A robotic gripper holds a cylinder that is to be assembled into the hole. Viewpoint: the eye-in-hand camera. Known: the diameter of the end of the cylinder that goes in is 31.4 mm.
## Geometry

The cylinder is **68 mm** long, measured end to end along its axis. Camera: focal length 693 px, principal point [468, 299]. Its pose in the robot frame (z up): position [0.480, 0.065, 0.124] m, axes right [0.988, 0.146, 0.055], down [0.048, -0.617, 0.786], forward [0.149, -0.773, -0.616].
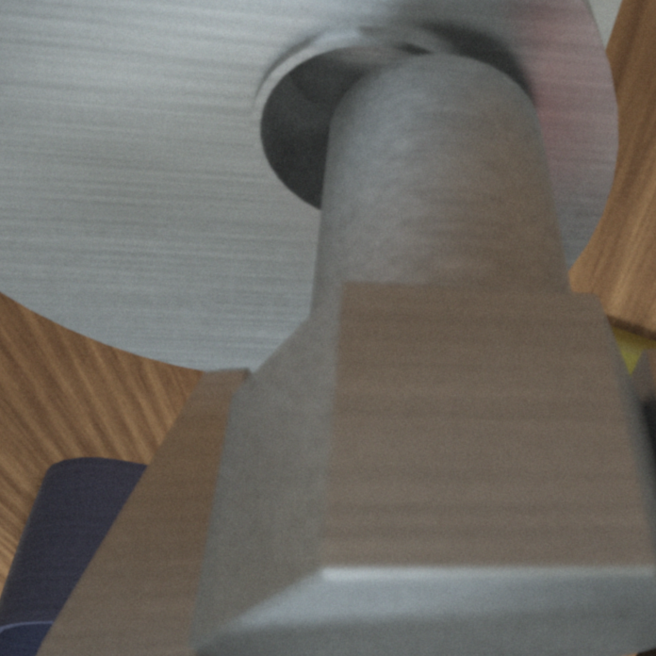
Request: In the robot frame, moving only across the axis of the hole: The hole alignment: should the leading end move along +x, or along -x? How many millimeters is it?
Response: 9.1 mm -x
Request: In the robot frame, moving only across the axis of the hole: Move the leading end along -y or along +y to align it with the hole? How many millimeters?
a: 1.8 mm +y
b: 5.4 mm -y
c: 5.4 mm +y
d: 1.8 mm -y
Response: d
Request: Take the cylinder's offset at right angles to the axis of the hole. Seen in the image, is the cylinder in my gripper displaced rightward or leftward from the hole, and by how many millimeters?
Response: Rightward, 9.2 mm
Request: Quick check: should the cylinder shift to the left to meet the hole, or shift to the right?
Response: It should shift to the left.
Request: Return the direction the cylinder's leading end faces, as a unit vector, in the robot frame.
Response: [0.00, 0.00, -1.00]
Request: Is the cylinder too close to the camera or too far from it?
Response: Too close
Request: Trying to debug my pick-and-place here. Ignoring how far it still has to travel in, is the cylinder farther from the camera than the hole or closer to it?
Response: Closer
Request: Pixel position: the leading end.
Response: [436, 148]
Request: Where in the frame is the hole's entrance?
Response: [374, 145]
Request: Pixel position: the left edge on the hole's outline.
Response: [261, 143]
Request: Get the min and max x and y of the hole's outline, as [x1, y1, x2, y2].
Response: [260, 45, 484, 223]
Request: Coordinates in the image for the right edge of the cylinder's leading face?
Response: [540, 150]
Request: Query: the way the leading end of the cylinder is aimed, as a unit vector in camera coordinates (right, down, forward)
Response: [-0.05, -0.79, 0.62]
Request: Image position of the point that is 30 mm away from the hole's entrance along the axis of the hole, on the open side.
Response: [367, 303]
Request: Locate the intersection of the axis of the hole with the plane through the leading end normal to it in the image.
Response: [373, 152]
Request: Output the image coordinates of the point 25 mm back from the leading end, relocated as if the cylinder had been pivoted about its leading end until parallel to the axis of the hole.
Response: [441, 277]
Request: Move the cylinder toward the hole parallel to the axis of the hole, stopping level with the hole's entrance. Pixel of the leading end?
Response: [436, 141]
